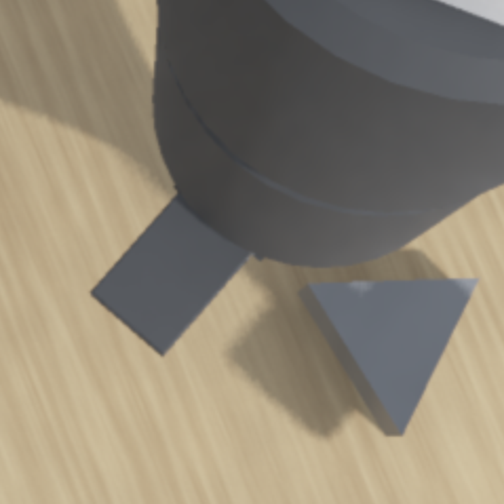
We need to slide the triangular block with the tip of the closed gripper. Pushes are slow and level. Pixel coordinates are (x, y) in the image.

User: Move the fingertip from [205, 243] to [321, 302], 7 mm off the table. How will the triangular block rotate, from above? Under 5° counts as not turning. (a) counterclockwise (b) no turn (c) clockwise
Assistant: b
